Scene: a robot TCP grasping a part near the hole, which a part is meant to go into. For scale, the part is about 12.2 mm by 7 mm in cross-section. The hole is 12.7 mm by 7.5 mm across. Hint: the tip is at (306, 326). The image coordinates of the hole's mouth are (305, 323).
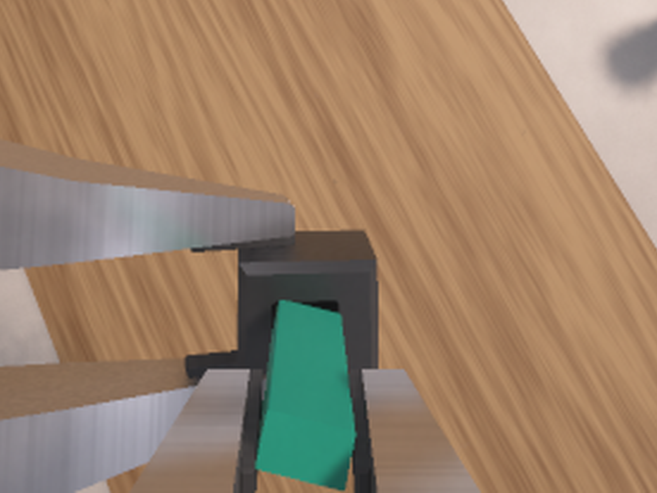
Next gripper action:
Swing the part's back end 3.0 degrees right and 6.4 degrees away from the camera, pivoting on its tip. Twist it 12.6 degrees counterclockwise, as seen from its back end. Then push it straight in.
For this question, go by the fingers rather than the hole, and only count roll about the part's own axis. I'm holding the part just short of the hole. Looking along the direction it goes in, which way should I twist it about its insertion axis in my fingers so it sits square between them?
Counterclockwise
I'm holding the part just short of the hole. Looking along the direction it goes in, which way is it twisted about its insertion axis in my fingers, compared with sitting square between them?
Clockwise
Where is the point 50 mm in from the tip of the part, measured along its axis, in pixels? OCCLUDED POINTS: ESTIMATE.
(305, 435)
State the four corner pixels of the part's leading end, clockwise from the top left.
(279, 299), (341, 314), (333, 354), (271, 339)
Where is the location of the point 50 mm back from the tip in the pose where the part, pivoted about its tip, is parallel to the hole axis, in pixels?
(332, 476)
